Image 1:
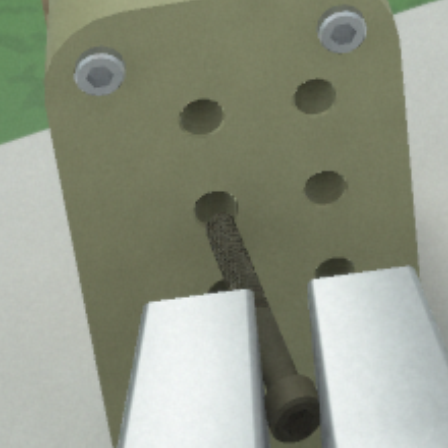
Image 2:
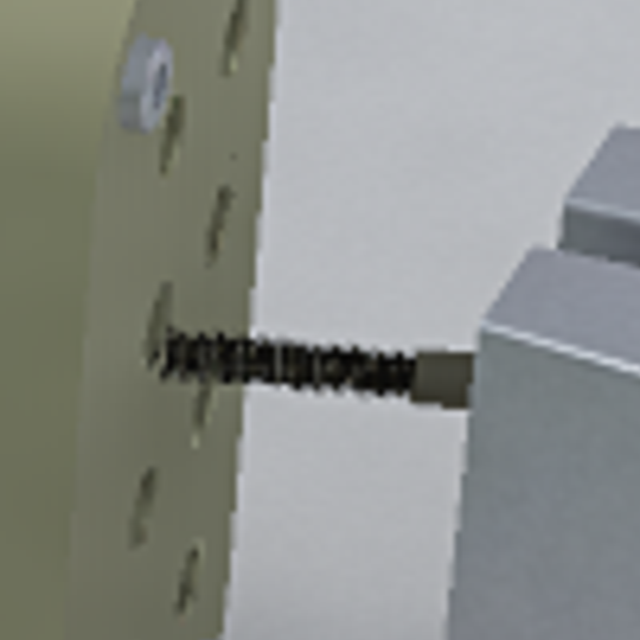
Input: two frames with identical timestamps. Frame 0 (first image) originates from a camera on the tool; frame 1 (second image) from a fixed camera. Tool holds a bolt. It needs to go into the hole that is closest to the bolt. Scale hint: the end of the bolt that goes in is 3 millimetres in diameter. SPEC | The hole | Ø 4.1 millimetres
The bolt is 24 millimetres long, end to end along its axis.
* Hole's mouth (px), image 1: (215, 209)
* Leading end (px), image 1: (219, 224)
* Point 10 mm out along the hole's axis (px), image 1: (224, 288)
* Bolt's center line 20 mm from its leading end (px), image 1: (283, 384)
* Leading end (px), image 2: (164, 352)
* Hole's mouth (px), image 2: (157, 326)
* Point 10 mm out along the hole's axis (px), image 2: (349, 363)
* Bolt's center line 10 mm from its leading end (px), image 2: (362, 371)
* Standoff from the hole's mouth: 0.4 mm
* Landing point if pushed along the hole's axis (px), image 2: (156, 350)
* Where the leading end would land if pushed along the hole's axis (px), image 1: (218, 221)
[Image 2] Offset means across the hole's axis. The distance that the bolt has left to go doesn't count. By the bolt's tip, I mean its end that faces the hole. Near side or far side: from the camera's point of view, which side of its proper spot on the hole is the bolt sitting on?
Far side
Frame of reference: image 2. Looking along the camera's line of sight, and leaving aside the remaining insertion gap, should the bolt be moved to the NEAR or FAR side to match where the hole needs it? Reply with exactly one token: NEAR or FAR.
NEAR
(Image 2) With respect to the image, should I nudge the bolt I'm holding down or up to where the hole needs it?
up
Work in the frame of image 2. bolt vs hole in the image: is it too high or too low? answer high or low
low
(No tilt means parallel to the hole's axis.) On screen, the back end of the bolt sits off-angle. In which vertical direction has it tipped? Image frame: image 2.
Up
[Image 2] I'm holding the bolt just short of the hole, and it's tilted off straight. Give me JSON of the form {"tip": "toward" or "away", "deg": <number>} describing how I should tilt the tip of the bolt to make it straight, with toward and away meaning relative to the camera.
{"tip": "away", "deg": 9}
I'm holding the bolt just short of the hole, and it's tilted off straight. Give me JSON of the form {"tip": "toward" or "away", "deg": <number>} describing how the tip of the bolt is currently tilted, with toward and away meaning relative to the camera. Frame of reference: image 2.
{"tip": "toward", "deg": 9}
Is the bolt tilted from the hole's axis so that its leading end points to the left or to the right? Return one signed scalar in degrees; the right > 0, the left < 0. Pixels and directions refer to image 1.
-11
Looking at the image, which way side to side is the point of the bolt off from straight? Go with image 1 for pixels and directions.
Left
